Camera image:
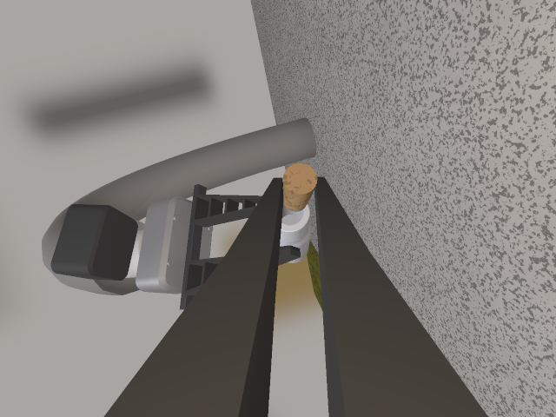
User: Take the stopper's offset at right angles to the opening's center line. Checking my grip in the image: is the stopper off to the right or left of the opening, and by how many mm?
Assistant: Right, 3.2 mm

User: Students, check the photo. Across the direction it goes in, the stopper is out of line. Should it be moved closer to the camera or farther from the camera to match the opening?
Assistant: Closer

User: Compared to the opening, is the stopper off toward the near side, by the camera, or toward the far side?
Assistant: Toward the far side, 3.4 mm.

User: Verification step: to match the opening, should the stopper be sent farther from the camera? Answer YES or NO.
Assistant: NO

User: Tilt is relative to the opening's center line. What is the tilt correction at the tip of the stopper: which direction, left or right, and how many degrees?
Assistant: Right, 5°
